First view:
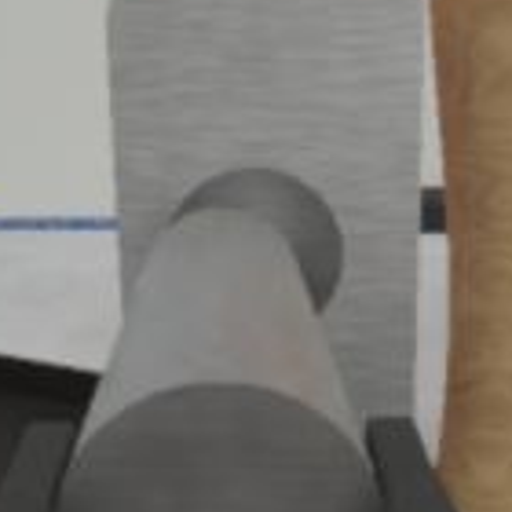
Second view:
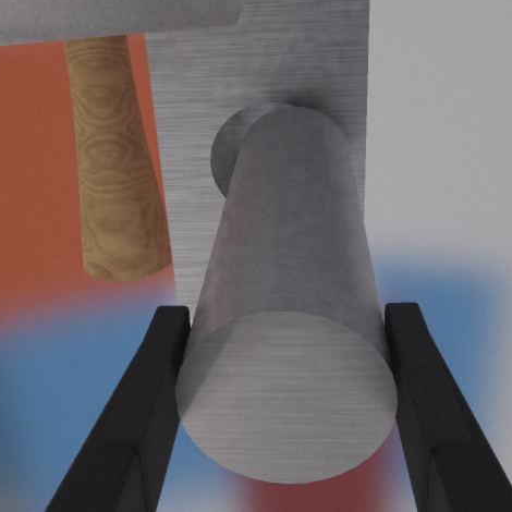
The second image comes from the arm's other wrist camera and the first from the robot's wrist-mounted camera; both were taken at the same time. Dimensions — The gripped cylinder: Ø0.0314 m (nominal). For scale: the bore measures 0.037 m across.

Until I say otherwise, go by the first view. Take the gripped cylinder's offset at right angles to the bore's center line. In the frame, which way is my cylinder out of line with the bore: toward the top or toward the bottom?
bottom
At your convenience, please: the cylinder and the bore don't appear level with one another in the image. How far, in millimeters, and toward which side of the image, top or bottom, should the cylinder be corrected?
Toward the top, 4.0 mm
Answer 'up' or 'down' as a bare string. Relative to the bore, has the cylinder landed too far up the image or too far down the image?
down
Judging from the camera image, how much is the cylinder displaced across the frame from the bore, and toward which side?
6.7 mm toward the left
